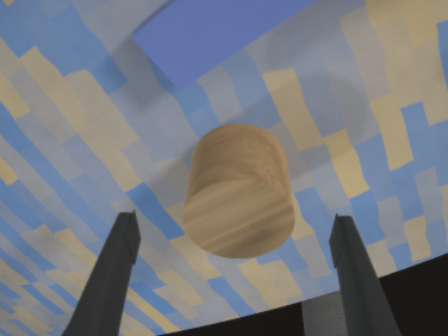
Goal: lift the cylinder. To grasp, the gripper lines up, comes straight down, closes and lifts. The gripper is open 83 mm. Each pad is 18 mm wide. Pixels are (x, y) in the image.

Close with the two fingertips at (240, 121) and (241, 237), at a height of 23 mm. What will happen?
It's held firmly, and lifts cleanly.
